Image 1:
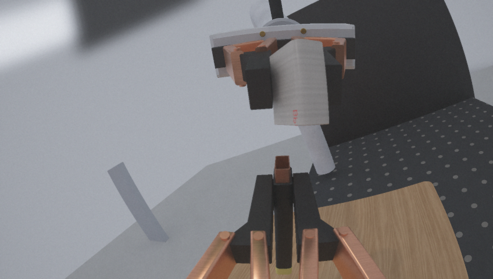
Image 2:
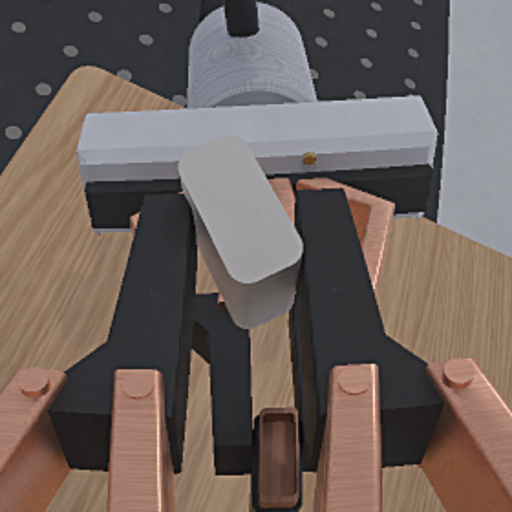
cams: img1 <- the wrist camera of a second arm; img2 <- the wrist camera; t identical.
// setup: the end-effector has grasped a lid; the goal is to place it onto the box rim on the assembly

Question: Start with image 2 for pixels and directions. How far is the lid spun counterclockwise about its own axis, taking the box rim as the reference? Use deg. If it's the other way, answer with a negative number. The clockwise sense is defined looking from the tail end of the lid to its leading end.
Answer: 24

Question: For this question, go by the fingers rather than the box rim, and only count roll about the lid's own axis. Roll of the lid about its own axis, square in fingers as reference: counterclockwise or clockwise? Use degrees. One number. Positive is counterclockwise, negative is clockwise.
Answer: 25

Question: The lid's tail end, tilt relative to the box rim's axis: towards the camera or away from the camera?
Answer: towards

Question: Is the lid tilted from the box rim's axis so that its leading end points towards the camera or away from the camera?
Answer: away

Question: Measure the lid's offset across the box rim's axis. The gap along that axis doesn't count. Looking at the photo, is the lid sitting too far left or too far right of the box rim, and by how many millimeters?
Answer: Too far left, 10.7 mm

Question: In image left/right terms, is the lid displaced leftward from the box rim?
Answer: Yes

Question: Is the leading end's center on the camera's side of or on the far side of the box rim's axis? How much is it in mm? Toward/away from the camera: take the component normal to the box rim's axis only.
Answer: far side, 34.2 mm
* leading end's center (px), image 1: (299, 124)
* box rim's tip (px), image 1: (282, 162)
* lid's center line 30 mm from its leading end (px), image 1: (294, 53)
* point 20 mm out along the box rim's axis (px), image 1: (280, 129)
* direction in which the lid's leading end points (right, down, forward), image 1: [0.06, 0.99, 0.10]
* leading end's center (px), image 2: (241, 265)
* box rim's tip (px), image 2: (279, 454)
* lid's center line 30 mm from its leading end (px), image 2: (238, 208)
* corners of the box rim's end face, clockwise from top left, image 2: (259, 408), (297, 406), (299, 501), (259, 502)
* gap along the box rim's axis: 30.1 mm
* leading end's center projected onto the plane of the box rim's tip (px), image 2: (242, 322)
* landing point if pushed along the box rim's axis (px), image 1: (300, 188)

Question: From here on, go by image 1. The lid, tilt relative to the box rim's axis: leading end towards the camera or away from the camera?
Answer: towards

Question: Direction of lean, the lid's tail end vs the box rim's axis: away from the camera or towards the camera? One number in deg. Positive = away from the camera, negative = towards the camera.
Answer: 9
